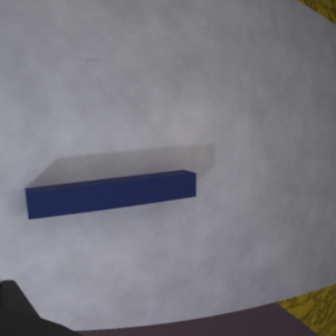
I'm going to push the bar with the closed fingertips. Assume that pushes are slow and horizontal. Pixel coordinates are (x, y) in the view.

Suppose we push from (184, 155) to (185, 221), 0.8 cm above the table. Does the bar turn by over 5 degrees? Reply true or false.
true
